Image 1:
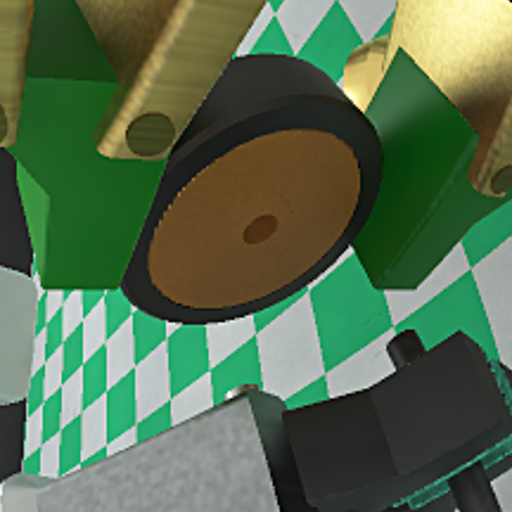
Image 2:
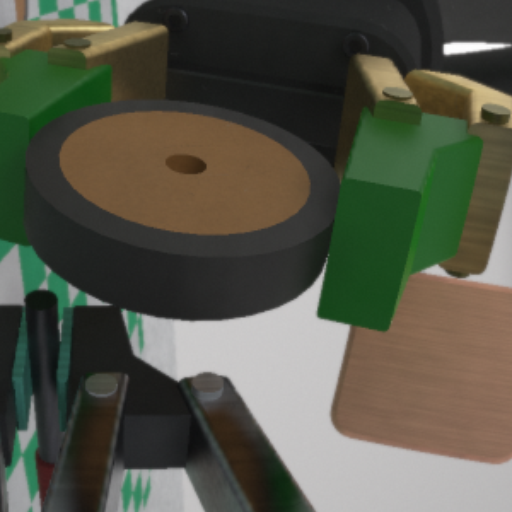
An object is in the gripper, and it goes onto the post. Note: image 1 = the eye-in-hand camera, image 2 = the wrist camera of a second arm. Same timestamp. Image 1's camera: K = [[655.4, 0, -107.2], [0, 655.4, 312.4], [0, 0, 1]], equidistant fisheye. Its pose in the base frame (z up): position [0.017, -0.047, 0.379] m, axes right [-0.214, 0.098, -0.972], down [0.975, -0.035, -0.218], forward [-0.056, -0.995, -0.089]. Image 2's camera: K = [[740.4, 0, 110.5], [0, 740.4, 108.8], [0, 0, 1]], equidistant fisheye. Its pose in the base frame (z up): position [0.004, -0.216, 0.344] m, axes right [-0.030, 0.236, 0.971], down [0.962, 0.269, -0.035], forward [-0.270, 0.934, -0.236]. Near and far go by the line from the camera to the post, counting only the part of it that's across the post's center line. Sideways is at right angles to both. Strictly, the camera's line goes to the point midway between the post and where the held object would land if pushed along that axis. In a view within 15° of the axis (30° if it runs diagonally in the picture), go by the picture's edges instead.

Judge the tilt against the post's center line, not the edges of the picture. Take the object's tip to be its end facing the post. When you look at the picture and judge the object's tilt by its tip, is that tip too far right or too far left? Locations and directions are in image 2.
The tip is too far left.

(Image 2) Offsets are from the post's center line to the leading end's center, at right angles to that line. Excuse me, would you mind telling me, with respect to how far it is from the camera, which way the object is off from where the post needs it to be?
Too near the camera

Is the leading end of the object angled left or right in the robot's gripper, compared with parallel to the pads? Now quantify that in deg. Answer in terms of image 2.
left, 4.3°
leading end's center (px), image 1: (260, 229)
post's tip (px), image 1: (401, 341)
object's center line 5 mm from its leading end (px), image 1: (244, 203)
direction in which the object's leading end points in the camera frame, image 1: [0.10, 0.77, -0.62]
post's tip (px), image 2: (40, 299)
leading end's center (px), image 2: (176, 226)
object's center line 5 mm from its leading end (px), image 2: (181, 194)
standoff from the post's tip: 16 mm
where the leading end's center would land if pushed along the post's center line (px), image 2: (171, 315)
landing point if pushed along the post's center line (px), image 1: (310, 322)
